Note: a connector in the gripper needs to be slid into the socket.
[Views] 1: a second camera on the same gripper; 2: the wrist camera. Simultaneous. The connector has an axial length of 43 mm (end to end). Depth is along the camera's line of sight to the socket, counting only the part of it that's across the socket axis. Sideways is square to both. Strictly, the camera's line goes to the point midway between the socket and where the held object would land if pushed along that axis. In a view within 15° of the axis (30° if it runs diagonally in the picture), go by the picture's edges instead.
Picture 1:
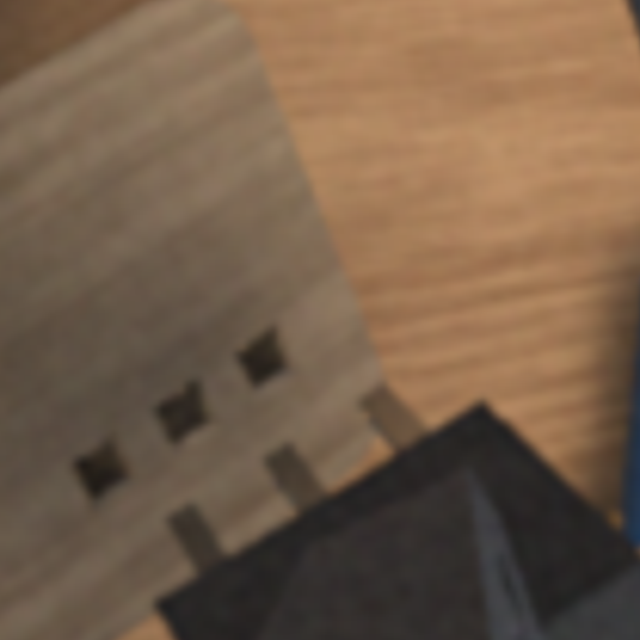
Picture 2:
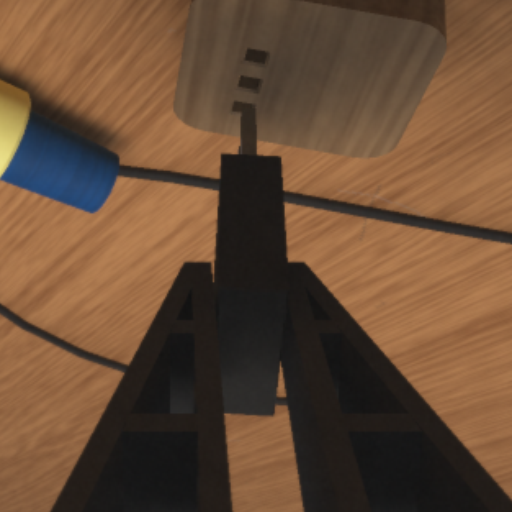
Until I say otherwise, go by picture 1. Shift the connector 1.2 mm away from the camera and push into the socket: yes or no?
No. Swing the connector's back end 13.1 deg up in the image and 14.2 deg away from the camera, pivoting on its tip. Turn it 6.2 deg clockwise, as seen from its back end. Then make that move, and guide it straight in.
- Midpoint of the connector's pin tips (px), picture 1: (282, 463)
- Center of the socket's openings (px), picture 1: (186, 416)
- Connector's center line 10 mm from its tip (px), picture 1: (322, 516)
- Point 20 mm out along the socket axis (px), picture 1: (338, 480)
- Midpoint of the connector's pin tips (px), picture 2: (245, 151)
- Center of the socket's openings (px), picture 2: (248, 84)
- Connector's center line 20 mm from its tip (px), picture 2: (246, 233)
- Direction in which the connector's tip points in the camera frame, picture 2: [0.05, -0.54, 0.84]
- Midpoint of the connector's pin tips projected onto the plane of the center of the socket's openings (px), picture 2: (253, 81)
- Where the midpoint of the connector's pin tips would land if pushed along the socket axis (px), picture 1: (172, 416)
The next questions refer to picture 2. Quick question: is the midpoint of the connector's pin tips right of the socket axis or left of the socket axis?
Right
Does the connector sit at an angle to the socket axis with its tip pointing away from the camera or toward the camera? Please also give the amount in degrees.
Away, 18.7 deg
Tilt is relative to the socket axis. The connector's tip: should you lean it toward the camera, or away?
toward
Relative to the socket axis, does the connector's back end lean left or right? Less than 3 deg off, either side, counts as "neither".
Right
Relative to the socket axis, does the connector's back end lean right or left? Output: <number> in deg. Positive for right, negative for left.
4.6
